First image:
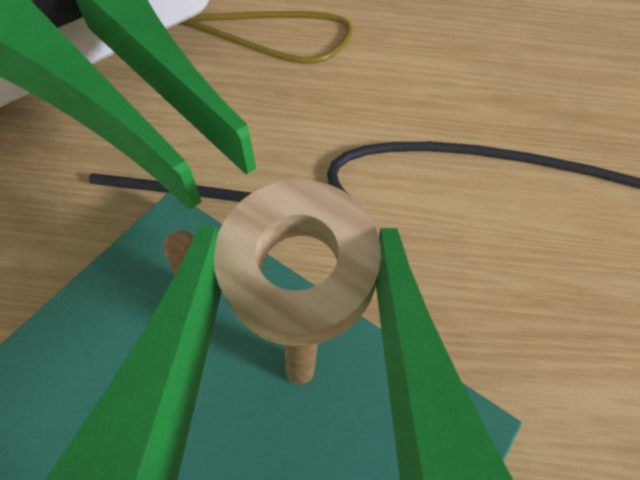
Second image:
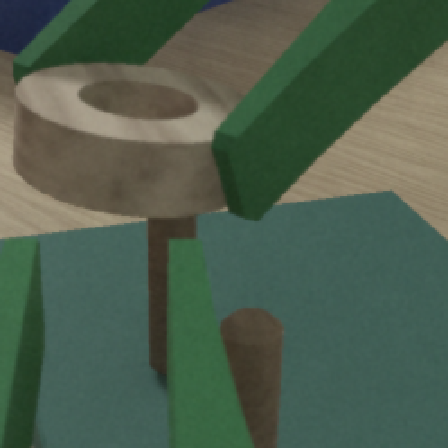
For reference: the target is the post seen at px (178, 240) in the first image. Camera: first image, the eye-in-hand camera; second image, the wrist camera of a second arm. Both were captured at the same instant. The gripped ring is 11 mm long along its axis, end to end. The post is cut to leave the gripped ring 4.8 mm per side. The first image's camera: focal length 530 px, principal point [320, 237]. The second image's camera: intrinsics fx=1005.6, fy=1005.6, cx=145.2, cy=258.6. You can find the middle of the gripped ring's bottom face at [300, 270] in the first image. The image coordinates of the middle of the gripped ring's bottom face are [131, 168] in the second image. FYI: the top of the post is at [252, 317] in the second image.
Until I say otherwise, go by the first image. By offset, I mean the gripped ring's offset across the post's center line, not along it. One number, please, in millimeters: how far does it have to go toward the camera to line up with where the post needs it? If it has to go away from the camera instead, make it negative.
-19 mm
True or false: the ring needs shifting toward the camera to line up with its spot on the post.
False
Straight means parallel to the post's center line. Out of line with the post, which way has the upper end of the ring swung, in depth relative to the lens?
Toward the lens
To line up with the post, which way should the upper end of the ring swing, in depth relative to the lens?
Away from the lens
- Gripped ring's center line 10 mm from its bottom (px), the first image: [297, 252]
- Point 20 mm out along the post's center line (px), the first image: [162, 194]
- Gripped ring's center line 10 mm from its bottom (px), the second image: [138, 105]
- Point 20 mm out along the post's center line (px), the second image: [258, 175]
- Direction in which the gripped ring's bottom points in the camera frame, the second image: [-0.11, 0.89, 0.44]
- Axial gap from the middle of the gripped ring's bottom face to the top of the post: 8 mm
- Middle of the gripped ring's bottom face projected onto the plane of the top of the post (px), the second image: [132, 217]
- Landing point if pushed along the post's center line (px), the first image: [299, 286]
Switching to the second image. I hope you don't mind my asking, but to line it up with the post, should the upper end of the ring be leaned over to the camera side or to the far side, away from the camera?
Camera side
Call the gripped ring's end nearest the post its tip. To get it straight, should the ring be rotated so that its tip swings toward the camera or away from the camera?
Away from the camera
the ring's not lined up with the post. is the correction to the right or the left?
to the right
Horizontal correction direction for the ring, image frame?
right
